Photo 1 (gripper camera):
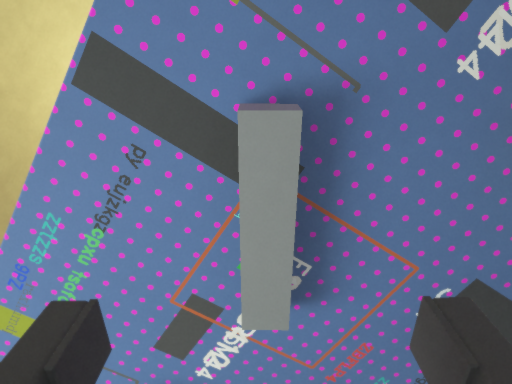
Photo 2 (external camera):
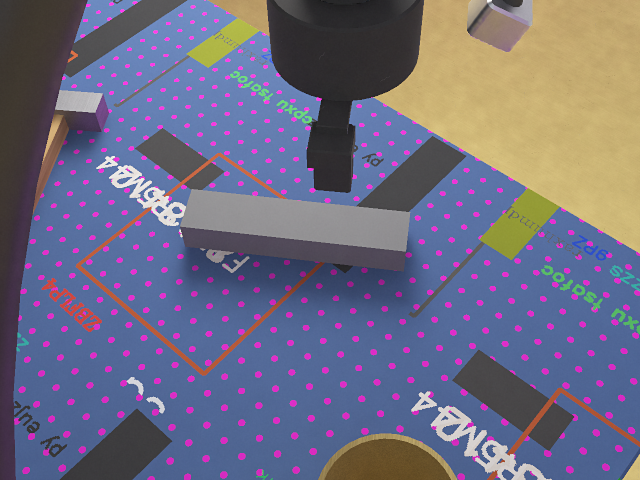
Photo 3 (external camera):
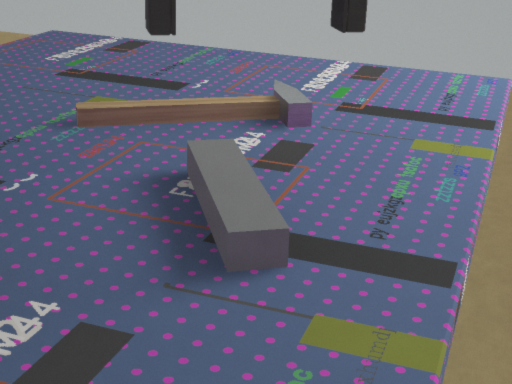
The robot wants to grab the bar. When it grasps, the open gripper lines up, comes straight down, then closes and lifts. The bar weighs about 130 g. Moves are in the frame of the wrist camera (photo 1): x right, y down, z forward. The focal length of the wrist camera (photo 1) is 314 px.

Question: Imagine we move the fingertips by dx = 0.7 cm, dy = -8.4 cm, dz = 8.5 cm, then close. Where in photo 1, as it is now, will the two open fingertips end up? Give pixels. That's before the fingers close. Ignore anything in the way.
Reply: (188, 118) and (353, 116)

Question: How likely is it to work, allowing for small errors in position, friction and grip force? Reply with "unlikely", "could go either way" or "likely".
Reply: likely

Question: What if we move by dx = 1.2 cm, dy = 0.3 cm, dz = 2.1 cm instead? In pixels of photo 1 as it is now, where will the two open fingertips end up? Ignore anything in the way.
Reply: (164, 308) and (418, 306)

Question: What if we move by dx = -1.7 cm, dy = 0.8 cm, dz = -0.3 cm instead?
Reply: (46, 353) and (364, 351)

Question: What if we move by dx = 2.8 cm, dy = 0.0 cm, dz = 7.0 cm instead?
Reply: (220, 269) and (400, 267)

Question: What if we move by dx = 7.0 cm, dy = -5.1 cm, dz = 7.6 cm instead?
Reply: (297, 174) and (471, 172)
